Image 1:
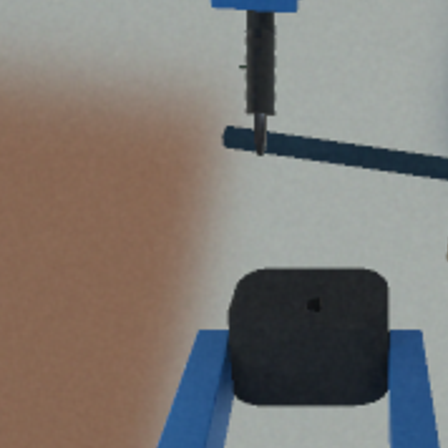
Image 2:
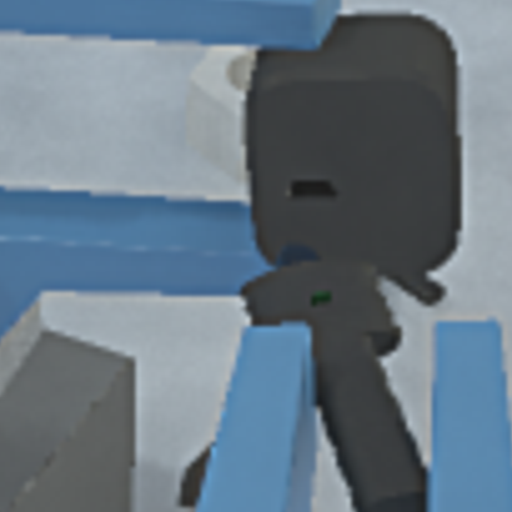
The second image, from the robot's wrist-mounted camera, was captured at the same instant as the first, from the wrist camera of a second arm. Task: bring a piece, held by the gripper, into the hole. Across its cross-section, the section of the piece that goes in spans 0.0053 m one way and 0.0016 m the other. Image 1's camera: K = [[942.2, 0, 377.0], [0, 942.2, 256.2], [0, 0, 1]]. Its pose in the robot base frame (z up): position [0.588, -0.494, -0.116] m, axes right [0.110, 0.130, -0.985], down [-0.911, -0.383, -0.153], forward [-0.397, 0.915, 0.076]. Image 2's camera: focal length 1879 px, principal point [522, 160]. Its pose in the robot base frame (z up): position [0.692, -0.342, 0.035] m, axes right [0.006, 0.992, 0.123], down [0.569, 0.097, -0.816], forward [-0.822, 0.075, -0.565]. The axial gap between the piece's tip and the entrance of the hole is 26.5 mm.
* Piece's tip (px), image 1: [260, 156]
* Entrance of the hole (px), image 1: [314, 304]
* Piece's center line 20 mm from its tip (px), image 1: [260, 31]
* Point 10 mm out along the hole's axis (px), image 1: [312, 251]
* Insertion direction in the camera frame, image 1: [0.00, 0.92, 0.39]
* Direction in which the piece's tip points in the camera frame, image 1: [-0.02, 0.99, 0.11]
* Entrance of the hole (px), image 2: [311, 189]
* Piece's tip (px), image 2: [292, 246]
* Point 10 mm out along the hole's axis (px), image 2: [304, 233]
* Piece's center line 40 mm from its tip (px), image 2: [390, 486]
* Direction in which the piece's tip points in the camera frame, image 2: [-0.31, -0.46, 0.83]
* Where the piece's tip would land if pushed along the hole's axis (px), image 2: [312, 126]
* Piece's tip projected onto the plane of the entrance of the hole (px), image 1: [267, 302]

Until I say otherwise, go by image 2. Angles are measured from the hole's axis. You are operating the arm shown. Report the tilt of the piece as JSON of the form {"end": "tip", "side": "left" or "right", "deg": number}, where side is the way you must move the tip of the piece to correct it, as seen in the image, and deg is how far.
{"end": "tip", "side": "right", "deg": 17}

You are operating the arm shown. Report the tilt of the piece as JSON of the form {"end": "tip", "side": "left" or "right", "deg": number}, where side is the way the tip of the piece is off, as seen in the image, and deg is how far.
{"end": "tip", "side": "left", "deg": 17}

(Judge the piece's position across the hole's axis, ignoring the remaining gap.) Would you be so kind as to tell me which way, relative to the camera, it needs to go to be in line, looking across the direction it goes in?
Away from the camera

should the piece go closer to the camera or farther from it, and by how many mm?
farther from the camera, 8 mm
